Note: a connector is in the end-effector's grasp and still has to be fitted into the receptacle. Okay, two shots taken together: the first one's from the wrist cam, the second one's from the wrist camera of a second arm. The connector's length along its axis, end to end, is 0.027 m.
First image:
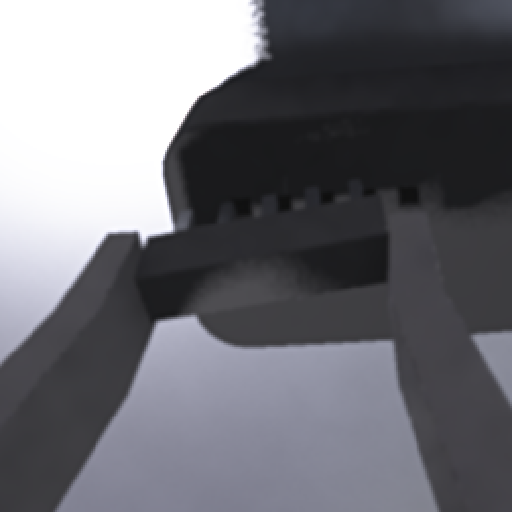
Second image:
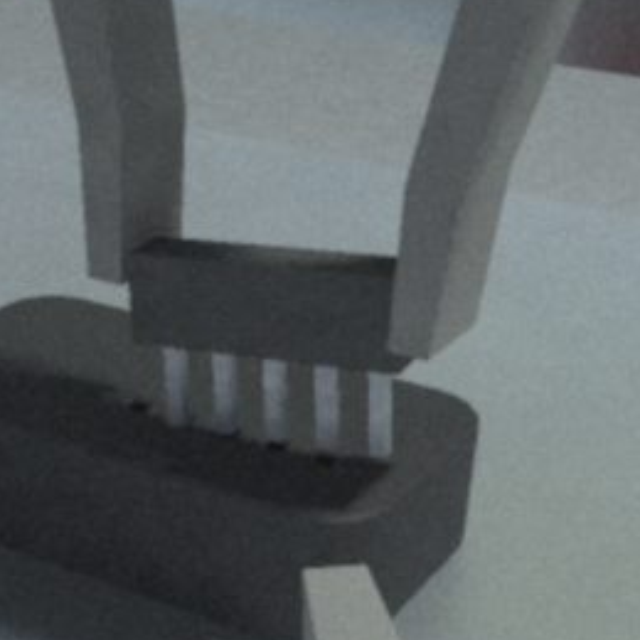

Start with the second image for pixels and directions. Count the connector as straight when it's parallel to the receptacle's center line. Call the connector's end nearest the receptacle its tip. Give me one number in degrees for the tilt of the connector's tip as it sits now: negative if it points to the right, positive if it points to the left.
-5°
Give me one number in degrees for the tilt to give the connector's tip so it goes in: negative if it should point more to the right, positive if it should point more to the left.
+5°
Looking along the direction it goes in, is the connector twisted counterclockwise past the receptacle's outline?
Yes.
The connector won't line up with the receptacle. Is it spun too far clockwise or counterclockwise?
It's spun 4° too far counterclockwise.
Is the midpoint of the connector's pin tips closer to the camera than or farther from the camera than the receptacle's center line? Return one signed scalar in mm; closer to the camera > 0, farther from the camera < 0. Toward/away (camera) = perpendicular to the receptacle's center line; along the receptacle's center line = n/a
+6.5
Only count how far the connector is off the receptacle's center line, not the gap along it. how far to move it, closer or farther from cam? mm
farther, 6.5 mm
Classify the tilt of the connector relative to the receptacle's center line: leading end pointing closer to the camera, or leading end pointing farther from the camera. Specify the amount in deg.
Closer, 2°
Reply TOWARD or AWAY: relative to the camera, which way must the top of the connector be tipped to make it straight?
TOWARD
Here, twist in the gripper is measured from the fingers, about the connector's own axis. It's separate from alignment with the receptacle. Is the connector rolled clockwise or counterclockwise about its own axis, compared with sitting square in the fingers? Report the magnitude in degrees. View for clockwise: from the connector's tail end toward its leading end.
Counterclockwise, 4°
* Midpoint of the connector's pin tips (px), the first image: [270, 200]
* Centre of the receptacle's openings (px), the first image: [324, 202]
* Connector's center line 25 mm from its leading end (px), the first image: [265, 272]
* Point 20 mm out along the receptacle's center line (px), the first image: [314, 259]
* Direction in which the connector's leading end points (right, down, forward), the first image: [-0.11, -0.43, 0.89]
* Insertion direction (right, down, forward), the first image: [-0.01, -0.45, 0.89]
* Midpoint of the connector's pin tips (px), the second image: [276, 438]
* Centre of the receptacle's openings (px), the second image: [226, 429]
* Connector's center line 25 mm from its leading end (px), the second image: [271, 272]
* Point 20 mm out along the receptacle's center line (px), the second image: [233, 304]
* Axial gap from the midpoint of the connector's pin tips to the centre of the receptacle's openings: 2.2 mm
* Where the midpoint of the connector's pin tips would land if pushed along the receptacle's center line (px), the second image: [275, 451]
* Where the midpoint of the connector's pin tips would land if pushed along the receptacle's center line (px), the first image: [271, 195]
